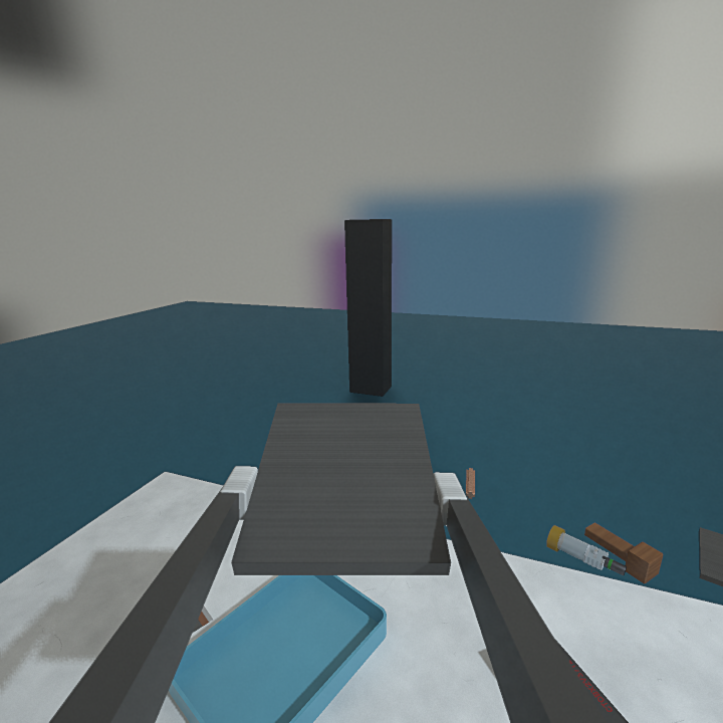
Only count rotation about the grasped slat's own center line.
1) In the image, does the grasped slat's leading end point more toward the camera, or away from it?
Away

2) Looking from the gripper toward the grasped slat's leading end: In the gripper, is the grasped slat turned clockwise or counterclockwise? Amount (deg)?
Counterclockwise, 3 deg

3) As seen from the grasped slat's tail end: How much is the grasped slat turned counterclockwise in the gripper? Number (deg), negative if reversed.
3

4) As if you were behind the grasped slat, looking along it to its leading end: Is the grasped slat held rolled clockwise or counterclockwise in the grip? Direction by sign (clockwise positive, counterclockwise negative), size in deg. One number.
-3
